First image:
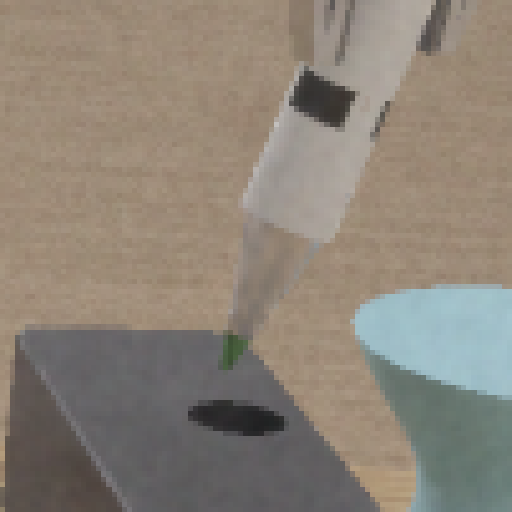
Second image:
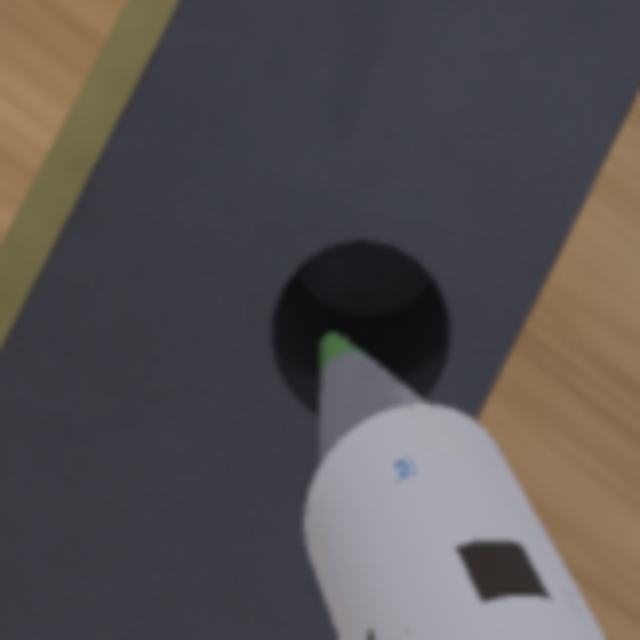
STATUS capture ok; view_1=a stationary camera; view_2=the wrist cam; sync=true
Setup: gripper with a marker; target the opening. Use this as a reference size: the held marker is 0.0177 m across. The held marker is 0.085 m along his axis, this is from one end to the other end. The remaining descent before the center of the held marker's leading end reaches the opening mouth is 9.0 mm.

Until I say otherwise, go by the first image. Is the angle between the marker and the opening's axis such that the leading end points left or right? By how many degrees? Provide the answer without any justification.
left, 16°

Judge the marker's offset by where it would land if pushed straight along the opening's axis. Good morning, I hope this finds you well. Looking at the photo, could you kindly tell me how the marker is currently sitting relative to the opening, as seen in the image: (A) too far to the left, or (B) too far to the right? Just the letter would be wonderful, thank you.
A

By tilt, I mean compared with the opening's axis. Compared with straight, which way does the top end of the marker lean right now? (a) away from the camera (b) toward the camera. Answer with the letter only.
a

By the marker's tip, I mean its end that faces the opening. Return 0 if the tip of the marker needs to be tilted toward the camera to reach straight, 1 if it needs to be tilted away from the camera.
1
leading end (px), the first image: [224, 369]
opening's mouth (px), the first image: [237, 418]
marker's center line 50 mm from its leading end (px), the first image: [331, 117]
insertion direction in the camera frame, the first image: [-0.11, 0.94, 0.33]
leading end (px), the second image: [331, 342]
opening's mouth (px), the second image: [361, 333]
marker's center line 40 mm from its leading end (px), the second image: [441, 580]
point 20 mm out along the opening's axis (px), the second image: [357, 406]
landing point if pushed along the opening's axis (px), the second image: [334, 312]
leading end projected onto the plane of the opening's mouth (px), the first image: [218, 416]

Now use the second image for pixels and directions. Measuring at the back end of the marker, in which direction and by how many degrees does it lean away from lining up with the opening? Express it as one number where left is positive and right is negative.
-15°

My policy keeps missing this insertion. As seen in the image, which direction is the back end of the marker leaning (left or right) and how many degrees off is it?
Right, 15 degrees
